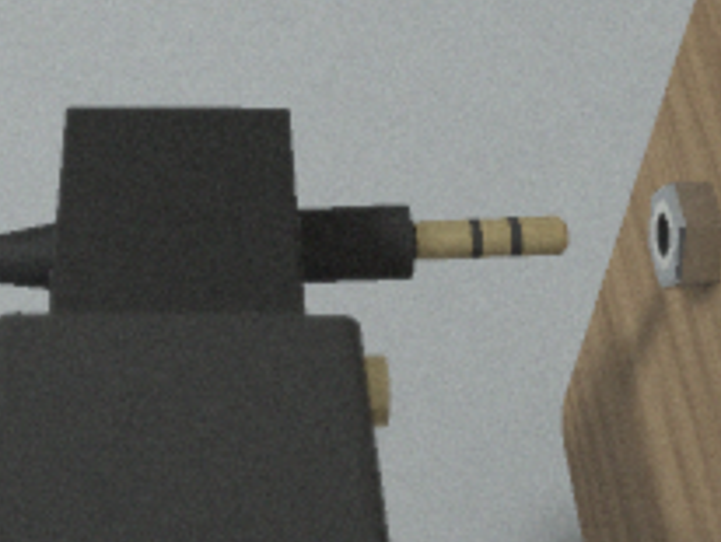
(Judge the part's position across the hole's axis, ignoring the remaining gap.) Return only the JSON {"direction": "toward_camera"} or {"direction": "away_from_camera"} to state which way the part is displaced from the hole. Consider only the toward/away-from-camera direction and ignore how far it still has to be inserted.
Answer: {"direction": "away_from_camera"}
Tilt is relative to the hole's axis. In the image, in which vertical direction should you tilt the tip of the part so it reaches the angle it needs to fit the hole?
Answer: Down
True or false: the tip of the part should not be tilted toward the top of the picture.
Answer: True
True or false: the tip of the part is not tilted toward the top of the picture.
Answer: False
